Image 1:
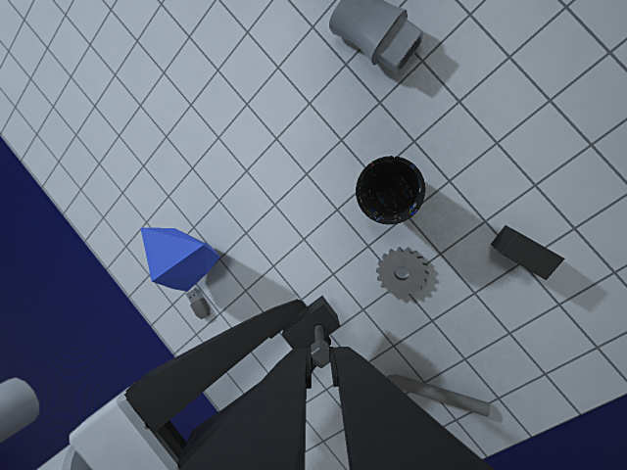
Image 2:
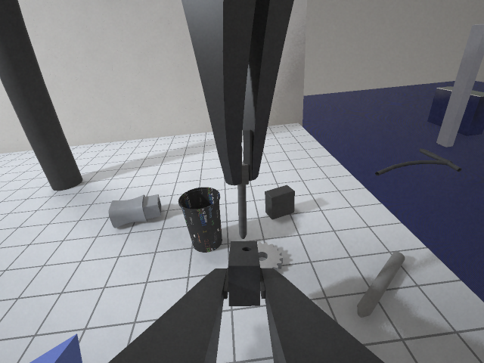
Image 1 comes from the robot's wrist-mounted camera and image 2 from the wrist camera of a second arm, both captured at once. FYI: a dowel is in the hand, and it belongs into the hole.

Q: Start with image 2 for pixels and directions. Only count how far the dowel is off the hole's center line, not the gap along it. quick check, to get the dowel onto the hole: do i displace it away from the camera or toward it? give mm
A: toward the camera, 1.8 mm
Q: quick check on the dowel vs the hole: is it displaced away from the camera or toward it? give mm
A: away from the camera, 1.8 mm
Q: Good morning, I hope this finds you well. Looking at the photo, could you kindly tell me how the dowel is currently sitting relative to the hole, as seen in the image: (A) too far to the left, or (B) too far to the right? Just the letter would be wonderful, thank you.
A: A
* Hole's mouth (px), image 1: (318, 328)
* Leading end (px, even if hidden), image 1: (318, 327)
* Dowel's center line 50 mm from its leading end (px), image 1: (320, 357)
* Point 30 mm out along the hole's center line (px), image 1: (319, 345)
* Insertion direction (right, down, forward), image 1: [0.00, -0.04, 1.00]
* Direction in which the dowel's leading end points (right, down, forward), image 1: [0.00, -0.02, 1.00]
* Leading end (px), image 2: (243, 238)
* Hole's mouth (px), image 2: (246, 248)
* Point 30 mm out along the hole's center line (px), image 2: (246, 206)
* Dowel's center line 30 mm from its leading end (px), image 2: (242, 195)
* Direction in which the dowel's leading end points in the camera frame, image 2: [0.03, 0.98, 0.17]
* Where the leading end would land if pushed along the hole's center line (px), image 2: (243, 247)
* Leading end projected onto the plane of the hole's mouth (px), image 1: (318, 324)
